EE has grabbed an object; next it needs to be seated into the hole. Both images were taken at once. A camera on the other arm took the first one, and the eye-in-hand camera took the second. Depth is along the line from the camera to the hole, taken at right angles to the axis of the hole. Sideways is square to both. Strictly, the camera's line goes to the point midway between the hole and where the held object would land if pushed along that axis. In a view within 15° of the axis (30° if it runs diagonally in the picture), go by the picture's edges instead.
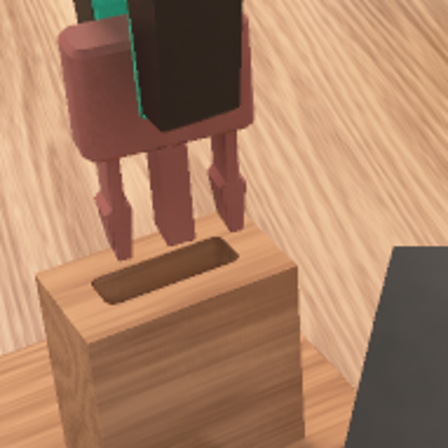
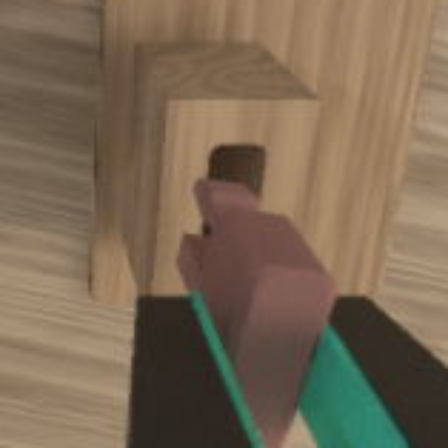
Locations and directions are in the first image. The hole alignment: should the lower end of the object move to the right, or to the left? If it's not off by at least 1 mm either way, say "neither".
left
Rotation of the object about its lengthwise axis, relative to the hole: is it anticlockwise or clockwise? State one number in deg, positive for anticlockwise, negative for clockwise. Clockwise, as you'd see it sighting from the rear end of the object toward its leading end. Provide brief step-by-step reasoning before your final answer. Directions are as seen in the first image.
Across its leading end, its midline runs from (112, 249) to (236, 218)
Matched to the hole, that would run from (115, 254) to (232, 213)
So it's rolled about 8° clockwise
Final answer: -8
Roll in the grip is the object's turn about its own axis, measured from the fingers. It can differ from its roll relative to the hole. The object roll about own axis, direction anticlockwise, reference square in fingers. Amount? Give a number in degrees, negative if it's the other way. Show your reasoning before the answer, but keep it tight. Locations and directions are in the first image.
Across its leading end, its midline runs from (112, 249) to (236, 218)
Square in the fingers, that would run from (115, 254) to (232, 213)
So it's rolled about 8° clockwise
Final answer: -8
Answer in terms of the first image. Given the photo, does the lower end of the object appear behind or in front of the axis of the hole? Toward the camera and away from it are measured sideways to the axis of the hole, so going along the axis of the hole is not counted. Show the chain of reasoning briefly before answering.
The first image: leading end at (175, 233), hole at (165, 269)
The second image: leading end at (202, 249), hole at (229, 222)
Let g be the gap along the axis, d the offset away from the first image's camera, and s the offset to the right in the first image
s ≈ 2.2 mm
In the first image it looks 5.6 mm out along the axis: 0.81 g + 0.59 d = 5.6
In the second image it looks -5.2 mm across the axis (right is positive): 0.57 d - 0.82 s = -5.2
Solving: g = 11.3 mm, d = -6.0 mm
Final answer: in front
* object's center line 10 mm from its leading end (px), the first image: (169, 181)
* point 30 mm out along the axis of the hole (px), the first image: (148, 115)
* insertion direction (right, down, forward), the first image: [0.03, 0.79, 0.61]
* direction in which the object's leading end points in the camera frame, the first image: [0.03, 0.79, 0.61]
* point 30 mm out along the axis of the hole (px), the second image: (278, 309)
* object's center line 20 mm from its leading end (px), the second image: (231, 311)
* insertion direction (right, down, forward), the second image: [0.00, -0.48, 0.88]
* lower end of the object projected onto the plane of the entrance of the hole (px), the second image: (189, 221)
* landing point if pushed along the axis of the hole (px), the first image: (181, 289)
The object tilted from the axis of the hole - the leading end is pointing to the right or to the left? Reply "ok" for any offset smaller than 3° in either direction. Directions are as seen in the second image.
ok
